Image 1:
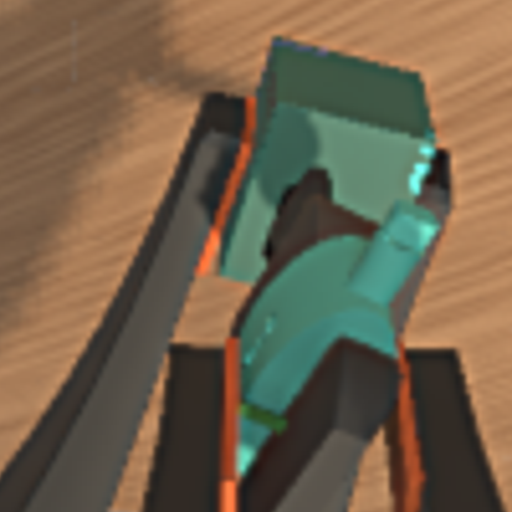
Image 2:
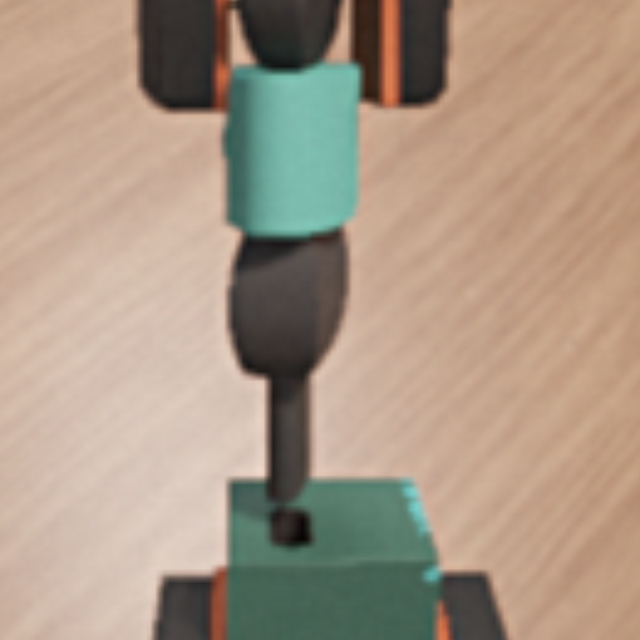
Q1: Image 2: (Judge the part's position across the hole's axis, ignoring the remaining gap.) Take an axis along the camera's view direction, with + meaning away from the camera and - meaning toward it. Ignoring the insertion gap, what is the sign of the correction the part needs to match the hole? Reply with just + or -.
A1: -

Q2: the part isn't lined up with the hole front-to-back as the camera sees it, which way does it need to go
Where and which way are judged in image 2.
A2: forward, toward the camera

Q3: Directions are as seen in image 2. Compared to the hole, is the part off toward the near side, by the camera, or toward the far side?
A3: Toward the far side, 5.0 mm.

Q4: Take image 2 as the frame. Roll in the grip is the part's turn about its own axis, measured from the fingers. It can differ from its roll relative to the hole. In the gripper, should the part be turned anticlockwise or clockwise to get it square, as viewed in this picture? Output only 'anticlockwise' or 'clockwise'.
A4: anticlockwise

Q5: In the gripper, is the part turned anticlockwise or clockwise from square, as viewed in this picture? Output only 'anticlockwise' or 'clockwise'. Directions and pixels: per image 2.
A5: clockwise

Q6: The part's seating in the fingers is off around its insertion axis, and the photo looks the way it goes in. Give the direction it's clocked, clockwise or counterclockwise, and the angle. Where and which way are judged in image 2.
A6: clockwise, 26.7°

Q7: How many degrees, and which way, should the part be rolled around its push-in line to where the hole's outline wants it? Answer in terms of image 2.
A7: 12.2° counterclockwise.

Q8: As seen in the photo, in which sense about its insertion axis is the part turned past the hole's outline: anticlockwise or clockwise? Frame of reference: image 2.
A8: clockwise
